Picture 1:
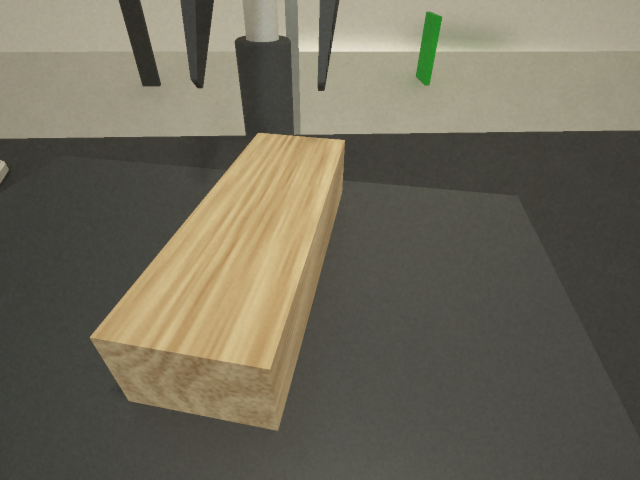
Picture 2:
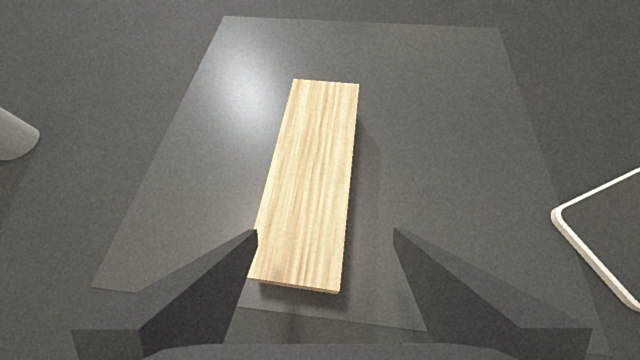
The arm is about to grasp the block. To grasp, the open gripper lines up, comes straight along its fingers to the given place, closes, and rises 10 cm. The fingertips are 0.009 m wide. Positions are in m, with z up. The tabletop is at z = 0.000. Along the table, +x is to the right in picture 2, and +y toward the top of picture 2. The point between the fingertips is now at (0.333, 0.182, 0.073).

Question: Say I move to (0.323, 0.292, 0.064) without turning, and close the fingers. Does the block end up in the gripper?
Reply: No

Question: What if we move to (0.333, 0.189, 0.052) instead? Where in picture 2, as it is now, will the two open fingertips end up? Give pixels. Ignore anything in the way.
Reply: (268, 232) and (382, 231)

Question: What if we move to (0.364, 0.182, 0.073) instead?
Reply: (321, 236) and (458, 235)

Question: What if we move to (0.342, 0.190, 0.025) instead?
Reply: (290, 242) and (387, 241)

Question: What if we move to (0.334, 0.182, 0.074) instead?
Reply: (258, 236) and (394, 234)

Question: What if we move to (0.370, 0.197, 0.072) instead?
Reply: (334, 207) and (463, 205)

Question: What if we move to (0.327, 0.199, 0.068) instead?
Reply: (253, 205) and (375, 204)

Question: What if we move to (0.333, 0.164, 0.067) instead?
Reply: (257, 277) and (395, 276)

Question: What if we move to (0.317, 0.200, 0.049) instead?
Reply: (243, 216) and (351, 215)
